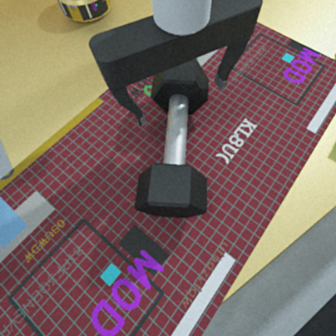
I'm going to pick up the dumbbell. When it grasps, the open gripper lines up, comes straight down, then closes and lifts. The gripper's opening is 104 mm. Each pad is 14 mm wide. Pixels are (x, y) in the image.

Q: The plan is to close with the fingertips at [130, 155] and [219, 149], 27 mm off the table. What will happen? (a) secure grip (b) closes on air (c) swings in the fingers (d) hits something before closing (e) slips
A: c
